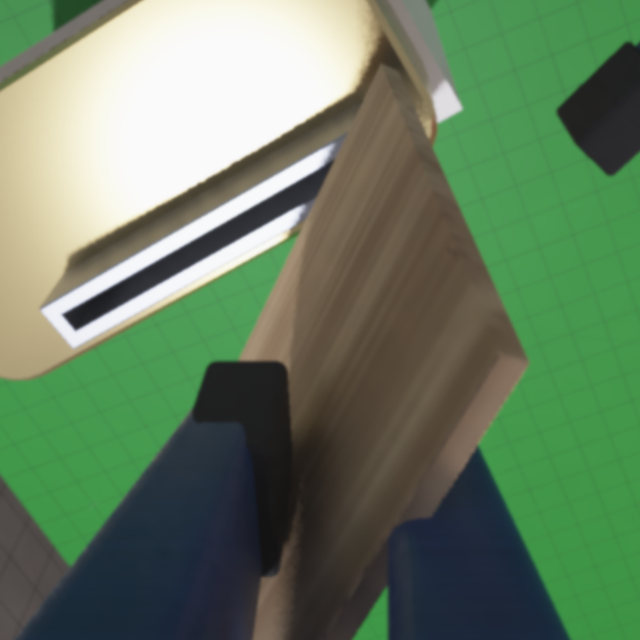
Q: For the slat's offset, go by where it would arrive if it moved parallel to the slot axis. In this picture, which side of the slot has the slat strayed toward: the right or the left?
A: It has strayed toward the right.
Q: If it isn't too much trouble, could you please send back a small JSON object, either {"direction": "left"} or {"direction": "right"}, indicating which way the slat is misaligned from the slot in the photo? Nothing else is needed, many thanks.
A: {"direction": "right"}
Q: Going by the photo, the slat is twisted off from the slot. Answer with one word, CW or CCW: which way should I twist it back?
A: CW
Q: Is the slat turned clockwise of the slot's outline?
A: No.
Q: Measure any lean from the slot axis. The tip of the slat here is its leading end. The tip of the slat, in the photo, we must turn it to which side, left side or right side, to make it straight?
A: right
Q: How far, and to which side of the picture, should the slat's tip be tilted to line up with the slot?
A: 7° to the right
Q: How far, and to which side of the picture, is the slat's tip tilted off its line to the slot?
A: 7° to the left
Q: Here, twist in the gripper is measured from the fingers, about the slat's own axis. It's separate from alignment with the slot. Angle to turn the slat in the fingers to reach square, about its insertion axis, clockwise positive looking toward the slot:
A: -26°
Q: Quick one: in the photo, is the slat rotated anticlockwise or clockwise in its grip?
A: It's rotated clockwise in its grip.
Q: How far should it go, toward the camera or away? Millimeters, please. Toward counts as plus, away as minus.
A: -13.3 mm
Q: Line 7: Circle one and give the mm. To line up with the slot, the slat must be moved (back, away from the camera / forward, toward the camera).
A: Back, away from the camera, 13.3 mm
